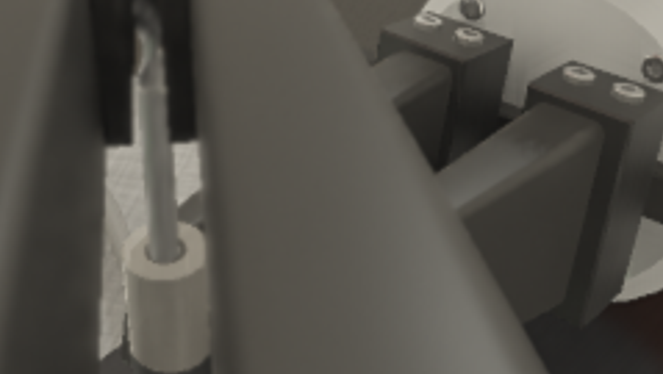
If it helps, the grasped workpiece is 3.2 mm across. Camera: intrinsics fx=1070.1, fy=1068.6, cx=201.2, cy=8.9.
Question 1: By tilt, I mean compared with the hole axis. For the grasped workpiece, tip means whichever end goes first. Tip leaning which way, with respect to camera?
Away from the camera.
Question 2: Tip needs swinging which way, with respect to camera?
Toward the camera.
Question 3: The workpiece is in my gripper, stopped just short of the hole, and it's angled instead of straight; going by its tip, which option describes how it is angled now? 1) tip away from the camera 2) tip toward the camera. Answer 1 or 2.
1
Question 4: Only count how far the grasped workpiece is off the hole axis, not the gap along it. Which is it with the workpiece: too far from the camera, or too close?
Too close to the camera, 3.7 mm.
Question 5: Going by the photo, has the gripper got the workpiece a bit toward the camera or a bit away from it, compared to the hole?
A bit toward the camera, 3.7 mm.
